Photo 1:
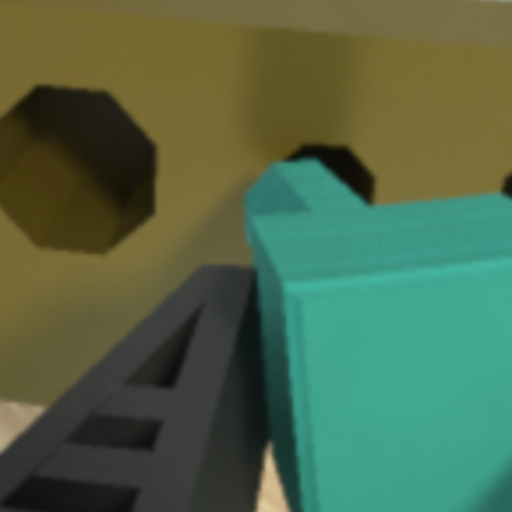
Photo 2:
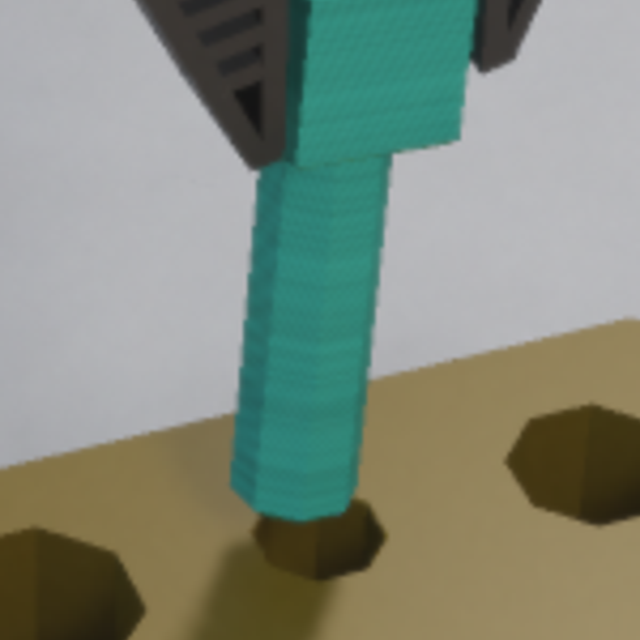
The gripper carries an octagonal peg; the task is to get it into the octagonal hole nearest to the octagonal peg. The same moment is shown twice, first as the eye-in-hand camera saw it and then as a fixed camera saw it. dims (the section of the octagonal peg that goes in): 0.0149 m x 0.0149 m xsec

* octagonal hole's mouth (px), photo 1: [322, 194]
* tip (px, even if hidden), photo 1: [296, 212]
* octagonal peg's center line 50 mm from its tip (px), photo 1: [377, 317]
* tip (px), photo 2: [292, 494]
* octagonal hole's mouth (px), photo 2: [319, 533]
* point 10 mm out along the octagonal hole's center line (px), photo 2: [323, 475]
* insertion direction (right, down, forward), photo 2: [-0.10, 0.72, 0.69]
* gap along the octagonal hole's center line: 8.0 mm
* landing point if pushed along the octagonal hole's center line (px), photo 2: [290, 540]
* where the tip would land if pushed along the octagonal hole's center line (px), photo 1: [295, 192]
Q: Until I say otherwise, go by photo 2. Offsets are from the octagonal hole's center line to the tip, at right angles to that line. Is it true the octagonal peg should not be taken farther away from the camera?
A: No
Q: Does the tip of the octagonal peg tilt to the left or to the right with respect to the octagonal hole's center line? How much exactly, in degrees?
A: left, 2°
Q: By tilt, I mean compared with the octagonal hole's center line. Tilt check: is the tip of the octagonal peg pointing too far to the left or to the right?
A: left
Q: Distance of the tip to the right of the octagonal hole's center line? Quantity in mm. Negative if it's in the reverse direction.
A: -3.7
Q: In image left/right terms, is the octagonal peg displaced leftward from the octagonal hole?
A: Yes
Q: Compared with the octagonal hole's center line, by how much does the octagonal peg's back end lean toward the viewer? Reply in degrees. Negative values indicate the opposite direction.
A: -13
